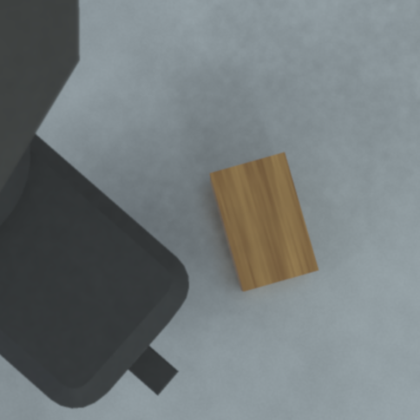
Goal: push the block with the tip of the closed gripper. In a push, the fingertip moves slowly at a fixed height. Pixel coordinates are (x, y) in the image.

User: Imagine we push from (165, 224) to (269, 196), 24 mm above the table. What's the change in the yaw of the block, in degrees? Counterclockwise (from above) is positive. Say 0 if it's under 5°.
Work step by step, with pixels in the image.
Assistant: In the image, it goes mostly right.
The center of mass is at (261, 224).
The push's line passes above the center of mass.
Pushing right, above the center of mass, turns it clockwise.
Answer: -47
